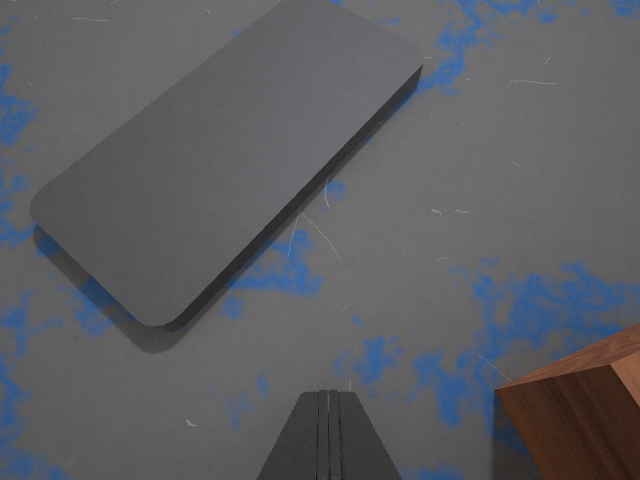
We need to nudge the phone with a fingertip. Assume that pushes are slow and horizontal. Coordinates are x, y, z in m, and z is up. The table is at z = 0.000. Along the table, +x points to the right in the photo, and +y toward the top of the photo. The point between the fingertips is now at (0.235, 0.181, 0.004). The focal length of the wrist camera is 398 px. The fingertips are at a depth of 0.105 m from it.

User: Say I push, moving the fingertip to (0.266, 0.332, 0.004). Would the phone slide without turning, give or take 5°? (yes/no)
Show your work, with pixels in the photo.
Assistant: The push goes from (328, 403) to (398, 18).
In the photo, it goes mostly up.
The center of mass is at (246, 130).
The push's line passes right of the center of mass.
Pushing up, right of the center of mass, turns it counterclockwise.
Answer: no
